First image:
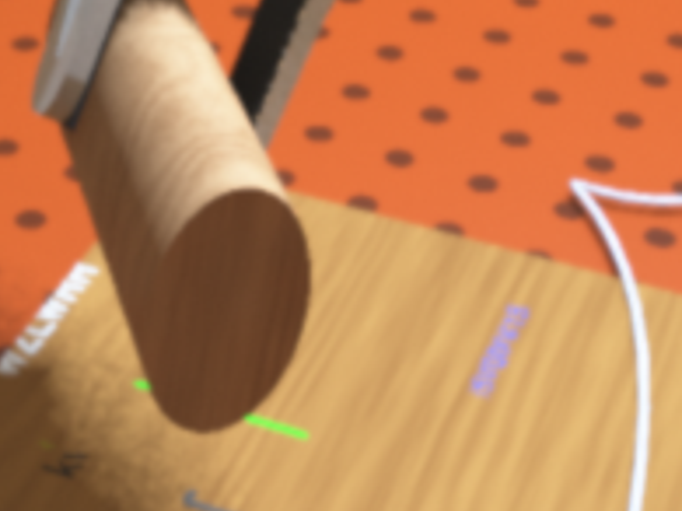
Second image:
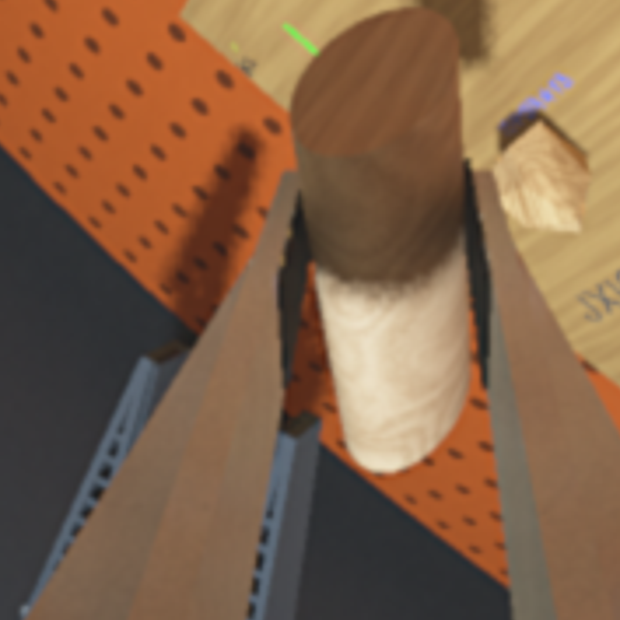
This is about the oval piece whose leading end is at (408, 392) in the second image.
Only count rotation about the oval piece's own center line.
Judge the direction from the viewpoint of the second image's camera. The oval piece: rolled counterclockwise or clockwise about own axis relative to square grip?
clockwise
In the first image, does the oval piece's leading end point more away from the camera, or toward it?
toward
